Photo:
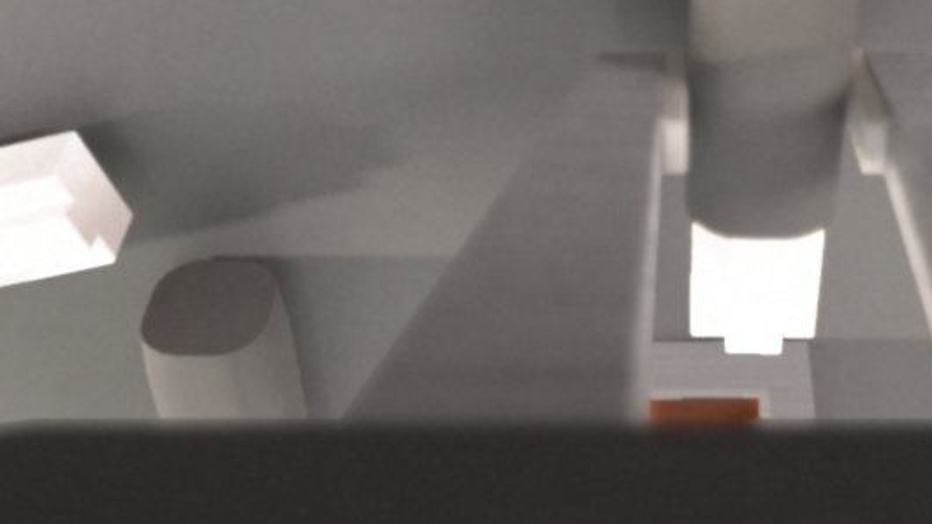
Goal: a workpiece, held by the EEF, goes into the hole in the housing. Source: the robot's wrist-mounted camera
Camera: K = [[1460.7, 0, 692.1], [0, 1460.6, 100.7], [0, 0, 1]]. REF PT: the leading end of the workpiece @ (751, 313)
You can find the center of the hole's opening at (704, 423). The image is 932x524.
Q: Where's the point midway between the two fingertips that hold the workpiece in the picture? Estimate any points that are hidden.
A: (762, 71)
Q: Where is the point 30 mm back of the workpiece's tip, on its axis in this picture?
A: (768, 57)
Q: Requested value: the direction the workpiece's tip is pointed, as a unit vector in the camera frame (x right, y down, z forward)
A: [-0.03, 0.82, 0.57]
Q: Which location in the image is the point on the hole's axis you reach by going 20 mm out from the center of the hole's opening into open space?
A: (706, 294)
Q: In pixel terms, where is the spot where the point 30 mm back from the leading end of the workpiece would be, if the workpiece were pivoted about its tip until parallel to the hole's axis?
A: (761, 70)
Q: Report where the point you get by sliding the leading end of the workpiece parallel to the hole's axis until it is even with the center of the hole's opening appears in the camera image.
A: (745, 445)
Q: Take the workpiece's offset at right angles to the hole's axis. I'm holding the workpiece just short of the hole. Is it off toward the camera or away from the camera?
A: It's off toward the camera.
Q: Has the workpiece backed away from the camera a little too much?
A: No
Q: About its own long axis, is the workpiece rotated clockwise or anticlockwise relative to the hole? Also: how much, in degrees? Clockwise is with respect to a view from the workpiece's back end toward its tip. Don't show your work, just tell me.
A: Clockwise, 1°
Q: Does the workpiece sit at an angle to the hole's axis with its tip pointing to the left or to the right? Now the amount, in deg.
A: Left, 1°
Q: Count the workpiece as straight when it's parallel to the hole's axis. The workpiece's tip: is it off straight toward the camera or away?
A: Toward, by 4°.
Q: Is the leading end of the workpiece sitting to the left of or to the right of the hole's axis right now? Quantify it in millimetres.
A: Right, 4.4 mm
